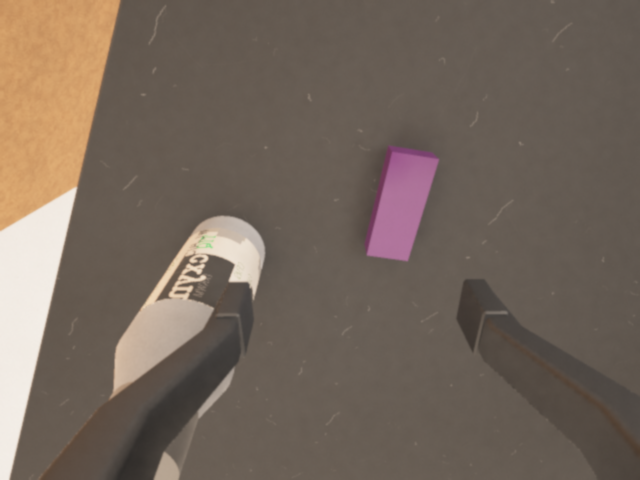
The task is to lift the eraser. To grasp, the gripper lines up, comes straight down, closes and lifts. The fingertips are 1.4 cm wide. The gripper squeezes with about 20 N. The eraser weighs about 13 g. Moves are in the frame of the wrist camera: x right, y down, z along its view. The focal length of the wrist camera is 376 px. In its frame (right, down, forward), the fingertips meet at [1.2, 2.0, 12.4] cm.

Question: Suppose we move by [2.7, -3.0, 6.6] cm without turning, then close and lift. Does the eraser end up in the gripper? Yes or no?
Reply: No

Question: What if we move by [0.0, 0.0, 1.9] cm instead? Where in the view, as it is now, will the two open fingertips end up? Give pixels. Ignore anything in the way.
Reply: [261, 293] and [440, 291]

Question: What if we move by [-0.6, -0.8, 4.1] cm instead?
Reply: [254, 269] and [409, 267]

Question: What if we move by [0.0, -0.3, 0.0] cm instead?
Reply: [252, 291] and [459, 289]

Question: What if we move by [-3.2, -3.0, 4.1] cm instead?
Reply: [195, 218] and [350, 216]
